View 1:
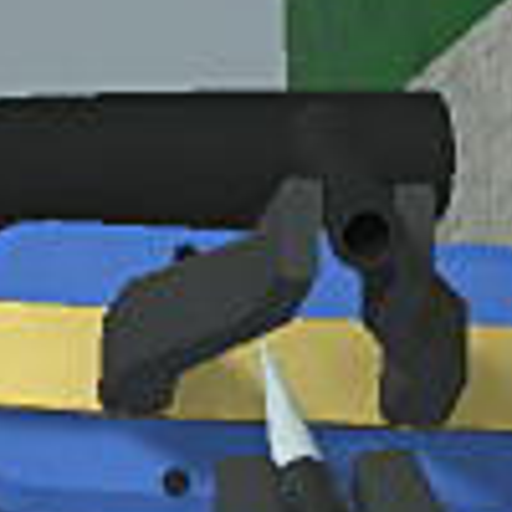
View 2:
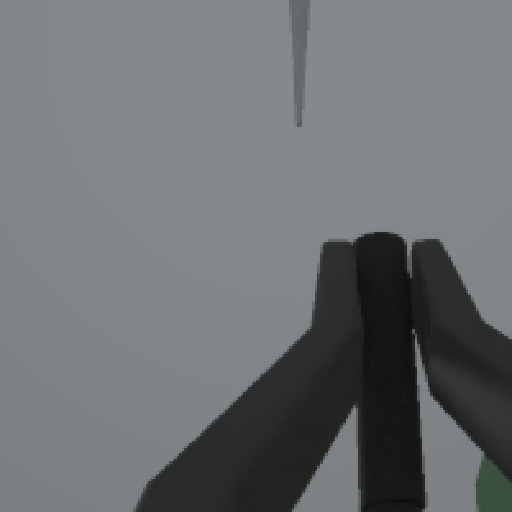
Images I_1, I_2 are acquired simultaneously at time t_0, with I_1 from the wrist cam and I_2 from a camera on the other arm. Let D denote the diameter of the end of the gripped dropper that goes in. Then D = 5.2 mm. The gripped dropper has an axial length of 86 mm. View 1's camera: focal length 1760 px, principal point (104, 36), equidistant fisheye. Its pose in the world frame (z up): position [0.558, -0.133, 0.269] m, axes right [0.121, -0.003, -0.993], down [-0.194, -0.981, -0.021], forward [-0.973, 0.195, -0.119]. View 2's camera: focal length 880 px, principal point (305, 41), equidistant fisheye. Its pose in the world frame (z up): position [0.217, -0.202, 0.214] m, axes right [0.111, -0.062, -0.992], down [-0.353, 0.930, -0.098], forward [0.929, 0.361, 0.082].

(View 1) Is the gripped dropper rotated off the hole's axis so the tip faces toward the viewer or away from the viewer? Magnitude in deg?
5° away

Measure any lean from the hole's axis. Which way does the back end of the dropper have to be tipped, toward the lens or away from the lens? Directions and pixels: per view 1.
Away from the lens

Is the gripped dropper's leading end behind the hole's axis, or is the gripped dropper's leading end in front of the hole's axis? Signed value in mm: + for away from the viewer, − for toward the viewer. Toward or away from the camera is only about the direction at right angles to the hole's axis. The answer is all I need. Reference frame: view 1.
1.8

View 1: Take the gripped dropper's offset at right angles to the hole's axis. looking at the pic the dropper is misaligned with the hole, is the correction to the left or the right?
to the right

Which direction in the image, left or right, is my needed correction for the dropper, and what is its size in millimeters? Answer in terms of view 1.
Right, 15.8 mm

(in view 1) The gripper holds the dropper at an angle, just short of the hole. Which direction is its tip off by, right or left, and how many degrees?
Left, 2 degrees

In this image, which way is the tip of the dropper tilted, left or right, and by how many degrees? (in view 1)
Left, 2 degrees
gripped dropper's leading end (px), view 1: (264, 347)
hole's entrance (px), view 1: (366, 234)
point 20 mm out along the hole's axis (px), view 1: (389, 284)
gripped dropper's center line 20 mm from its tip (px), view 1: (279, 398)
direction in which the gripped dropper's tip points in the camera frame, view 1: [0.01, -0.09, 1.00]
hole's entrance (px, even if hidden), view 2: (378, 247)
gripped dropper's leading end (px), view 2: (298, 125)
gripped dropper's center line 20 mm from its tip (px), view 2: (299, 57)
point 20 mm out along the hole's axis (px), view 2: (373, 159)
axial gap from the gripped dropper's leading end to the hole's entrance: 21.9 mm
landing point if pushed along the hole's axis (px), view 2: (298, 222)
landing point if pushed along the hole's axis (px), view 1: (251, 287)
